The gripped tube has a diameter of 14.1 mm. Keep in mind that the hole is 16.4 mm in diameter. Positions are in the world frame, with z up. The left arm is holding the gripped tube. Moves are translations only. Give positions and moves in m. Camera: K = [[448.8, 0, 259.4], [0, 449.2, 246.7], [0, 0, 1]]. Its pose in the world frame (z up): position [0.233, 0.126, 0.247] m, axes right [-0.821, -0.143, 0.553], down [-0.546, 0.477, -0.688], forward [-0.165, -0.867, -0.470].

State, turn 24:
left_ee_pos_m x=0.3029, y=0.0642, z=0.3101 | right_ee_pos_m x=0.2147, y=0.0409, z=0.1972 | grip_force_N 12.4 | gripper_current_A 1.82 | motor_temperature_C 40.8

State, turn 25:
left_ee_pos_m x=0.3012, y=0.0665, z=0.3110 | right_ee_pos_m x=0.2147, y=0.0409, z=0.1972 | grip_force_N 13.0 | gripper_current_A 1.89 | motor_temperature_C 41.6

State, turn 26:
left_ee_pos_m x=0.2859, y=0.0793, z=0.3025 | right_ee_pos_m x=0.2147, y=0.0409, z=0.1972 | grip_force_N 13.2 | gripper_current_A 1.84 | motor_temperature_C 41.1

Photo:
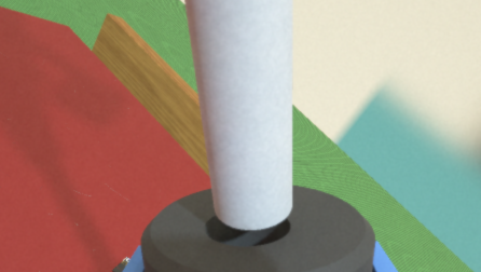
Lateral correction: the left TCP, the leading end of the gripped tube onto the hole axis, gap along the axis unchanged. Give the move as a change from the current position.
x=0.0011, y=-0.0012, z=-0.0008
